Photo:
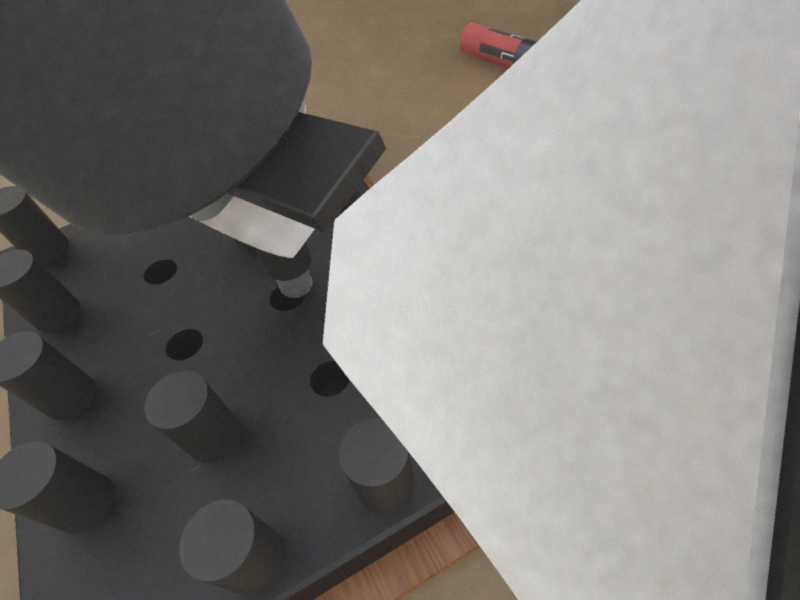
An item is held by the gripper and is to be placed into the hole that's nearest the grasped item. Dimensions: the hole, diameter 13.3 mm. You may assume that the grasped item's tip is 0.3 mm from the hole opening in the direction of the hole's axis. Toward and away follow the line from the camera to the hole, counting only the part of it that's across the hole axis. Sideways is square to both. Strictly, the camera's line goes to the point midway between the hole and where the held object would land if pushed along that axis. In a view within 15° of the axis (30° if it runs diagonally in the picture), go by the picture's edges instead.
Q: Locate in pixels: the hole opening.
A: (287, 296)
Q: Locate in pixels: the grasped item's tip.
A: (296, 285)
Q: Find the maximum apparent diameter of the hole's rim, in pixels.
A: 35 px
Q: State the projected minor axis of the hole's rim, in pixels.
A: 26 px
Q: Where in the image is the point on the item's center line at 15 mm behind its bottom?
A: (287, 260)
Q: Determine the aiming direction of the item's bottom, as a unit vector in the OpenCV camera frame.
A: [0.06, 0.58, 0.81]
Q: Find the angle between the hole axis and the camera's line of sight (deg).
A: 40.4 degrees
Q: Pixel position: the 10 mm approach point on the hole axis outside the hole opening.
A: (280, 280)
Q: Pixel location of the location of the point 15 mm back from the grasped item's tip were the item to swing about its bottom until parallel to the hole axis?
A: (286, 259)
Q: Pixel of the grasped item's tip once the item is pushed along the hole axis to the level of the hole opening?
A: (296, 285)
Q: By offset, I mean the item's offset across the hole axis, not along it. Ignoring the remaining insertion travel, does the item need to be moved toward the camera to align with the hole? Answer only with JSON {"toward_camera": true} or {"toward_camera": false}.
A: {"toward_camera": true}
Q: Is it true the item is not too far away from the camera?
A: No
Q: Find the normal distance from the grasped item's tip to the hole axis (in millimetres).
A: 5.8 mm
